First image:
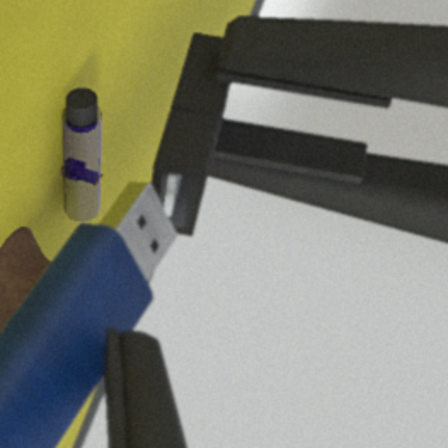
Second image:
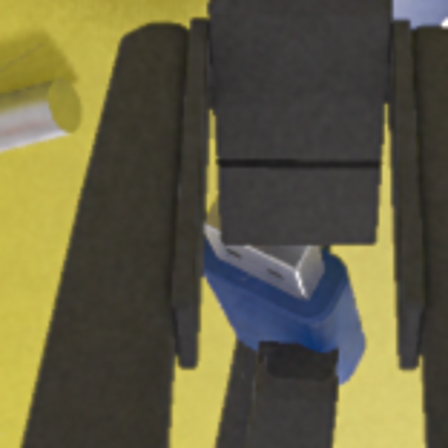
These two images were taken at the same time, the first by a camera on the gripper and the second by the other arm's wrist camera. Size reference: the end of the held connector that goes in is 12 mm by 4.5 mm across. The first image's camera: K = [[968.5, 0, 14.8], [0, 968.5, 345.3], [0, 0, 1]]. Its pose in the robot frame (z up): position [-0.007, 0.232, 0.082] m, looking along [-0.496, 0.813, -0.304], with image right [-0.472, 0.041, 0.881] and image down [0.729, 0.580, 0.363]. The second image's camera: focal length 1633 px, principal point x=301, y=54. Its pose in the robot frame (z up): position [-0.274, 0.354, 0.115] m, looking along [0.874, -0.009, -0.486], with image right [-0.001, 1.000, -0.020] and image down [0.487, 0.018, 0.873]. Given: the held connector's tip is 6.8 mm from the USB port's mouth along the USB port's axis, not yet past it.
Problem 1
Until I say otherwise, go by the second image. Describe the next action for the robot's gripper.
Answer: Swing the held connector's tail end 6 deg left and 16 deg closer to the camera, pivoting on its tip. Twist it 29 deg clockwise, as seen from its tail end. Shift the held connector 4 mm right and 2 mm closer to the camera. Then guide it straight in.
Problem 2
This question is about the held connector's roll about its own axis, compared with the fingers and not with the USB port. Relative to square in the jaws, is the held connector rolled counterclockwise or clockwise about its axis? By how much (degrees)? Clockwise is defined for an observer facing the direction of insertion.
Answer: 33 deg counterclockwise
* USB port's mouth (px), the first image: x=173, y=200
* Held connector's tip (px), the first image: x=154, y=208
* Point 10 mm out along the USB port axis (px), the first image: x=161, y=244
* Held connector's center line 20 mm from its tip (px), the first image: x=91, y=298
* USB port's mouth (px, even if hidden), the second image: x=299, y=211
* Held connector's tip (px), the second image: x=257, y=229
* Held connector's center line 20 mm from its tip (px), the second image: x=278, y=283
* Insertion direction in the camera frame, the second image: [0.00, -0.65, -0.76]
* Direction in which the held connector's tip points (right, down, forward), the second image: [-0.10, -0.41, -0.91]
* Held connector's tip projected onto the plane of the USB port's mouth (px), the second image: x=256, y=192
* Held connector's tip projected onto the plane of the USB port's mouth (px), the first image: x=162, y=179
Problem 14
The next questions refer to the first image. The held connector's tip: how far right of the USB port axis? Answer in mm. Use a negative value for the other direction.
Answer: -3
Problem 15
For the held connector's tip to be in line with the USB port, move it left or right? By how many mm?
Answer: 3 mm right
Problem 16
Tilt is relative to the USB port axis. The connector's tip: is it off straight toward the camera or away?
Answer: Toward, by 8°.
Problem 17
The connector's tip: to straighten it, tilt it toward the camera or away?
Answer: Away, by 8°.
